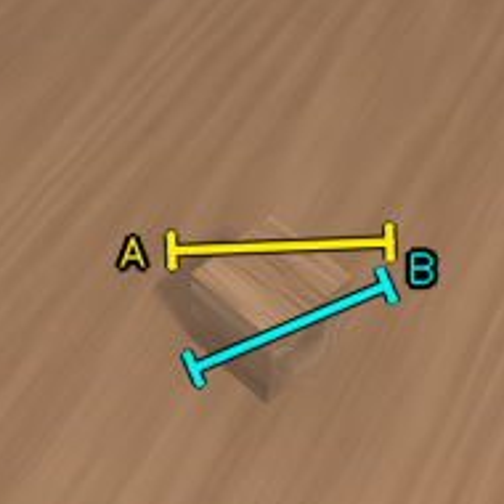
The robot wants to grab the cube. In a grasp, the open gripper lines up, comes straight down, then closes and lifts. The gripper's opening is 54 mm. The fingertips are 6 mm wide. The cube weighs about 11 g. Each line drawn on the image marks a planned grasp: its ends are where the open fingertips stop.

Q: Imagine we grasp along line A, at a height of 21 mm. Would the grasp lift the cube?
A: No
